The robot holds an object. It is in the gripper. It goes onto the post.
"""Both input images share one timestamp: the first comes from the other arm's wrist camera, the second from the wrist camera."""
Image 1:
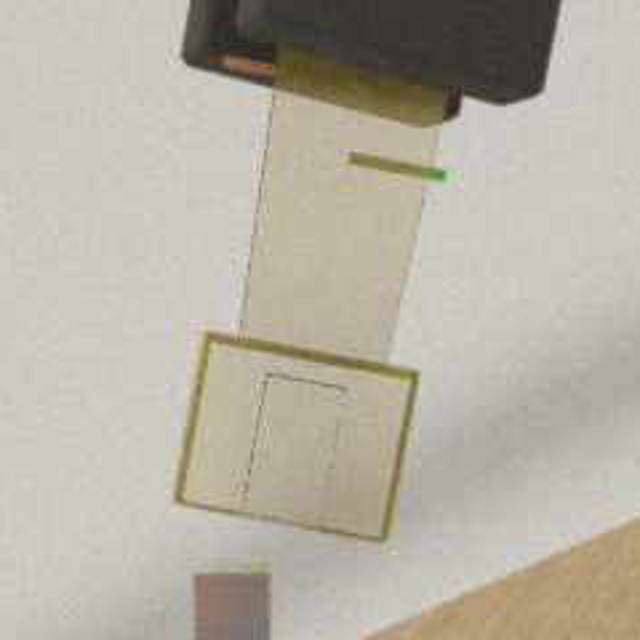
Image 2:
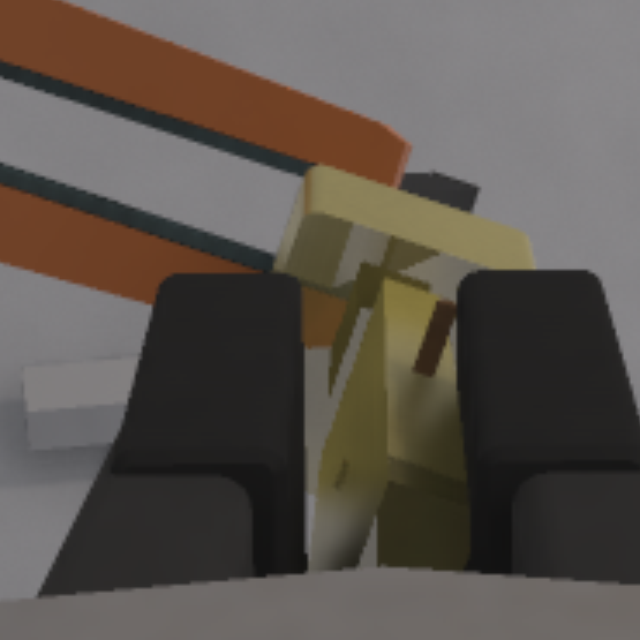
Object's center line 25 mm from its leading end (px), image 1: [346, 165]
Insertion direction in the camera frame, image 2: [0.08, -0.06, 0.99]

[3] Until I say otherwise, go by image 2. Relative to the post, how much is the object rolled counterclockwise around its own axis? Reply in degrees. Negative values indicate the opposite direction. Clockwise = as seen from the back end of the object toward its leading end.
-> -1

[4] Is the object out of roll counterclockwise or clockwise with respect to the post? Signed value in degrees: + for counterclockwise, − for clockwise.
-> -1
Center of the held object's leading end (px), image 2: [380, 318]
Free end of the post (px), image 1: [233, 567]

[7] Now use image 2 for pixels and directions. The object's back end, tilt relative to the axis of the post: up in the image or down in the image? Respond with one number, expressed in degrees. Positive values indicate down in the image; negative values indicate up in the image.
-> 13

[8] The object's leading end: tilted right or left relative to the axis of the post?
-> Left

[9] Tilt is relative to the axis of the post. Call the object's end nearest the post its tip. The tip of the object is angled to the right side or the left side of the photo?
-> It is angled to the left side.
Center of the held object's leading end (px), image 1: [280, 521]
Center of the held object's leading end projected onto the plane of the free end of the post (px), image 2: [383, 316]
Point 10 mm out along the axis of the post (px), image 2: [298, 239]

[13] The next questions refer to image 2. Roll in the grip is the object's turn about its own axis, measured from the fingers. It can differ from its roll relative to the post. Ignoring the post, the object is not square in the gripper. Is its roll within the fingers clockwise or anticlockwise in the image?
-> Clockwise
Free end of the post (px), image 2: [316, 235]
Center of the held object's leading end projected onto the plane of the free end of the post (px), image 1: [280, 553]

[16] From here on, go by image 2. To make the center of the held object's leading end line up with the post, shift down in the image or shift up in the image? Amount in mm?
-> Up, 4.6 mm
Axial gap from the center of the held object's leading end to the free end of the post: 2.3 mm
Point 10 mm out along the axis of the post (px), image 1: [232, 421]

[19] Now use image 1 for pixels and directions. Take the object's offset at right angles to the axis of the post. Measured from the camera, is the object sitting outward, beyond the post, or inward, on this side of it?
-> Outward

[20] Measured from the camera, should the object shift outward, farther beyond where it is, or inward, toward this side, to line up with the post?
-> Inward

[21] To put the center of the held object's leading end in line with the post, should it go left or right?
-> Left
